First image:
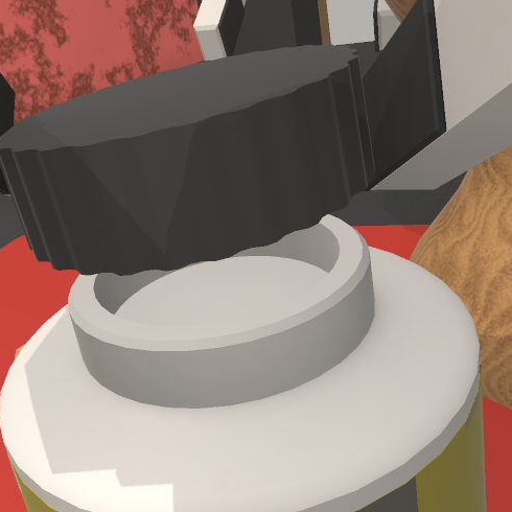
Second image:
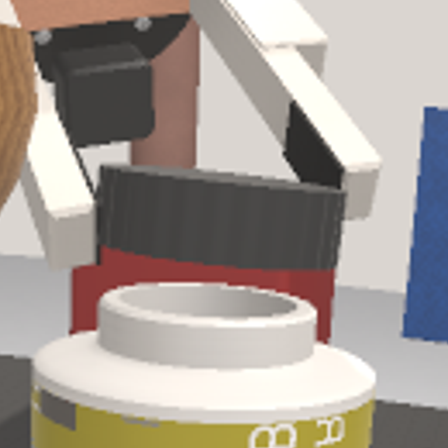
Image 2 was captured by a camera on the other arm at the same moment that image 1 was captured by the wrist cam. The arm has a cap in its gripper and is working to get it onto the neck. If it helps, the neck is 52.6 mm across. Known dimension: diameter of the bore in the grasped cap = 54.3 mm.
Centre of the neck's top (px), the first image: (214, 258)
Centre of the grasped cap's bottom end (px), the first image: (198, 191)
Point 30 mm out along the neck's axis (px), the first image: (181, 90)
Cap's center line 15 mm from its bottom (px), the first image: (177, 106)
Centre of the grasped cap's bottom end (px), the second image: (215, 250)
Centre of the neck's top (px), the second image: (208, 300)
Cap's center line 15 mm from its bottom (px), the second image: (222, 187)
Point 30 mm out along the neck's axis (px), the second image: (216, 176)
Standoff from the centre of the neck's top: 12.4 mm
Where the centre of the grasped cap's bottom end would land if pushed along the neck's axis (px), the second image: (212, 301)
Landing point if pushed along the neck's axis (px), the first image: (211, 256)

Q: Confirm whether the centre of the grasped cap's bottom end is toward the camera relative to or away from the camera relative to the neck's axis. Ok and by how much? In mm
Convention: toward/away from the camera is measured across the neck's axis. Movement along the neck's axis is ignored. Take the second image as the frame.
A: Toward, 1.0 mm

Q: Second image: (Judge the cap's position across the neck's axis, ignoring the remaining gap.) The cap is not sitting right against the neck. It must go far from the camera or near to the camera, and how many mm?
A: Far from the camera, by 1.0 mm.

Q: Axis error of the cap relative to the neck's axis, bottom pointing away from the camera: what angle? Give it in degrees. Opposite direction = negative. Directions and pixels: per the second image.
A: -1

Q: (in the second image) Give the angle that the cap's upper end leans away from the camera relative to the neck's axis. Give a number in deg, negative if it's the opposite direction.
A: 1

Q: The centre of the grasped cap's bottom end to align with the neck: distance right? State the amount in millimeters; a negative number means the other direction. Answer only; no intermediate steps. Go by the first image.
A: 0.5
